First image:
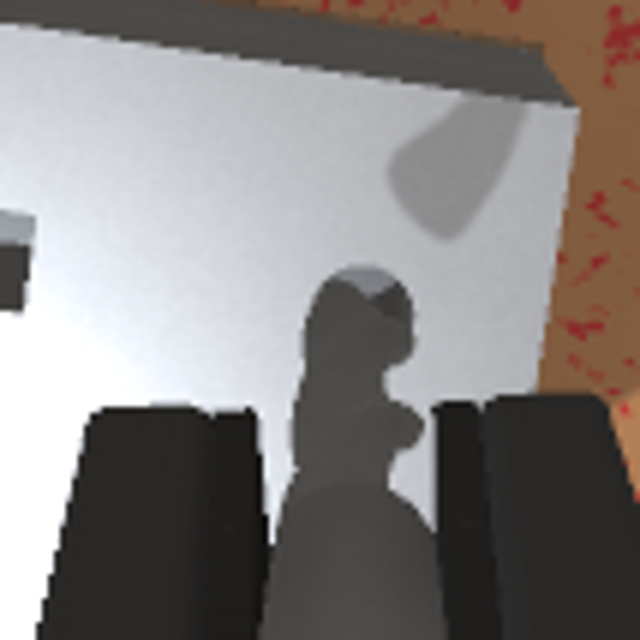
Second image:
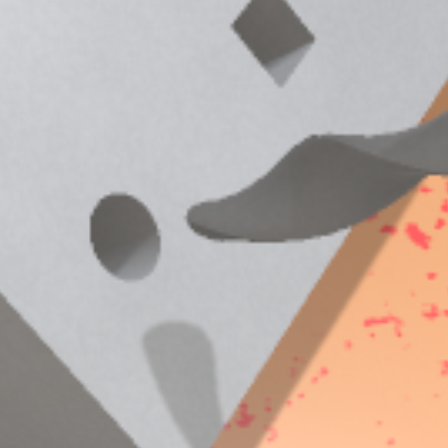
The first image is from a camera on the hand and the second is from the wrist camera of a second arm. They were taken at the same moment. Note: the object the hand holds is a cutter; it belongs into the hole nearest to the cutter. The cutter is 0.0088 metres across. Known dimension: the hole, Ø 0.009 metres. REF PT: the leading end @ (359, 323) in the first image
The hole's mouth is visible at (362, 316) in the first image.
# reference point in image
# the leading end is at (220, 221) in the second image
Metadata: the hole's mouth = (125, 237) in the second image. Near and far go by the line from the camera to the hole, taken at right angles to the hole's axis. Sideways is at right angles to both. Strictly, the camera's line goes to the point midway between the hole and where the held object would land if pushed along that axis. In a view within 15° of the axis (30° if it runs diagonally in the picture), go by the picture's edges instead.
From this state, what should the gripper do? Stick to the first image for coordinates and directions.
Move the cutter 2.6 mm away from the viewer. Then slide it straight in.
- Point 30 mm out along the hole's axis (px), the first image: (365, 431)
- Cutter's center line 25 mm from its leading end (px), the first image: (357, 413)
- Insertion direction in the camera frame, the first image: [0.05, -0.07, 1.00]
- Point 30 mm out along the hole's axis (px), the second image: (347, 146)
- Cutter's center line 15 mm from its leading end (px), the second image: (339, 178)
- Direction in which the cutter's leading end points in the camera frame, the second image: [-0.54, 0.14, 0.83]
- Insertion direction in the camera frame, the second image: [-0.51, 0.15, 0.85]
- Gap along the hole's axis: 11.3 mm
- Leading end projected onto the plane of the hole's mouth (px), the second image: (144, 250)
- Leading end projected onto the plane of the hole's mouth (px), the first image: (359, 287)

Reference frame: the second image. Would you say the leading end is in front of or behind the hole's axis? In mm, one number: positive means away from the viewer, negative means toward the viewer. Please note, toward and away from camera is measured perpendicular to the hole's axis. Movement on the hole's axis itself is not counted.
1.7

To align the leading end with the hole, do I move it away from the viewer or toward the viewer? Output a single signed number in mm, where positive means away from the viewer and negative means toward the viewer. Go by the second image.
-1.7
